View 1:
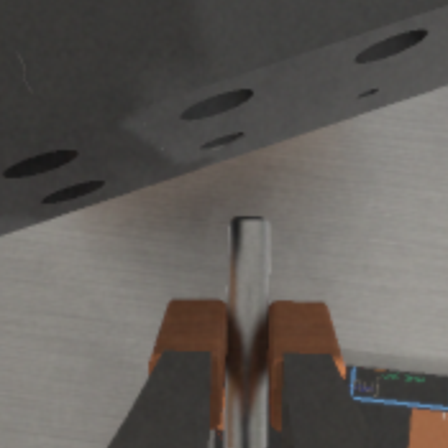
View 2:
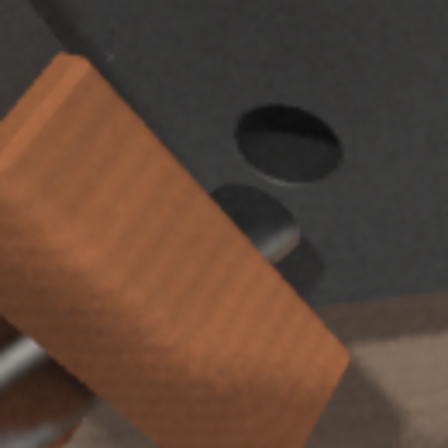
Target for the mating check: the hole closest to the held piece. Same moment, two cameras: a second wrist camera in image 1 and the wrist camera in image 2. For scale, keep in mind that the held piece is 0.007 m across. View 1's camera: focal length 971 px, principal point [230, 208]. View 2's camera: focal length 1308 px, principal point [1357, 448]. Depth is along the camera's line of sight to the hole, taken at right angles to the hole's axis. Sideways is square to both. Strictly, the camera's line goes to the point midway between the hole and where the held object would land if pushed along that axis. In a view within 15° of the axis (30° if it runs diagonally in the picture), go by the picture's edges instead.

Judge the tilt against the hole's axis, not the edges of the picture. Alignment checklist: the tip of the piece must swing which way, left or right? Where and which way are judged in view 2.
left
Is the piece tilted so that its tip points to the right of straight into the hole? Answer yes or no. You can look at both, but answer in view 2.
yes
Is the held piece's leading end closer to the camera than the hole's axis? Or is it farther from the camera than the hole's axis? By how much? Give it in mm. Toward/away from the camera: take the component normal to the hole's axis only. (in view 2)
farther, 0.1 mm
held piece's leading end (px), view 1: [249, 218]
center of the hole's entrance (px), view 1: [221, 142]
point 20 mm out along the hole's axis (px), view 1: [260, 252]
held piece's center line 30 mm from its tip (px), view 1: [246, 397]
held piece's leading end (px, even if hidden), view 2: [260, 215]
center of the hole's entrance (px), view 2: [287, 146]
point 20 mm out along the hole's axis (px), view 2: [239, 246]
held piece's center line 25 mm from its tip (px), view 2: [47, 374]
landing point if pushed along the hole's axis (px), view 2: [292, 149]
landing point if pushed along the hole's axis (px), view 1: [223, 142]
